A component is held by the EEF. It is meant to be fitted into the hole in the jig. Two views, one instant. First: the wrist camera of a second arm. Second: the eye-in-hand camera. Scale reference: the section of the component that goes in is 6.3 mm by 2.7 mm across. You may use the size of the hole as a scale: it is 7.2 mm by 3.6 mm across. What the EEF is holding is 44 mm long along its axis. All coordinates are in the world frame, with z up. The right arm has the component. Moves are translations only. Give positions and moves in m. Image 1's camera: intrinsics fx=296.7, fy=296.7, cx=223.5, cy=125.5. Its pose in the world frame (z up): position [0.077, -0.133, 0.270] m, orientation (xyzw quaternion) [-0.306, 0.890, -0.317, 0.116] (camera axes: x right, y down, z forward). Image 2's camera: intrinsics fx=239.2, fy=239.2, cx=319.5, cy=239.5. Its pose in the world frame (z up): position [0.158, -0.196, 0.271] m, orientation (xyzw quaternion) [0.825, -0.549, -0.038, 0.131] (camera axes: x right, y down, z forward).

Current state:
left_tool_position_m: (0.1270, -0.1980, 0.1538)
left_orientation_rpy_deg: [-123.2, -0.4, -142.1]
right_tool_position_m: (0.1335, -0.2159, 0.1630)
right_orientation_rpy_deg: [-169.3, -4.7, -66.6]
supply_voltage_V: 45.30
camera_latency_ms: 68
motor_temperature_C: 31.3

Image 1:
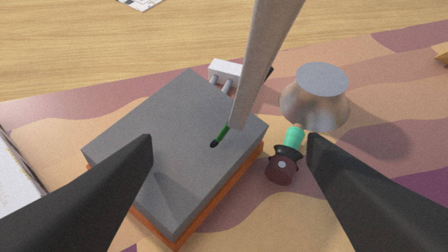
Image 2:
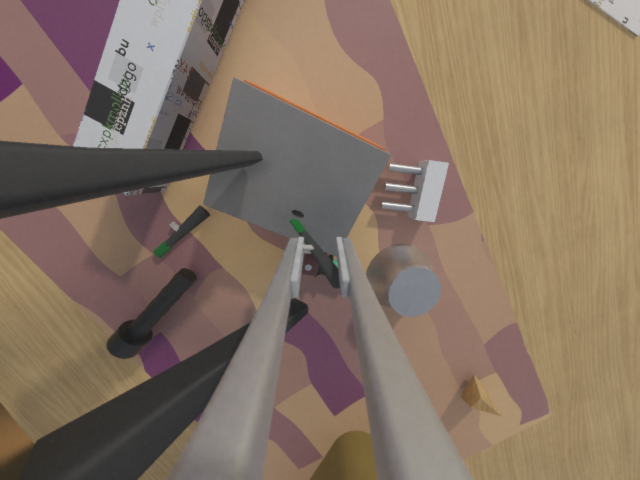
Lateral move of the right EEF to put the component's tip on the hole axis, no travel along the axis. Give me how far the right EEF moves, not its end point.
(0.0020, -0.0005, 0.0004)
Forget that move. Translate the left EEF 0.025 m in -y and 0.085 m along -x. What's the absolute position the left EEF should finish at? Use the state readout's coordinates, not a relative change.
(0.0420, -0.2230, 0.1538)
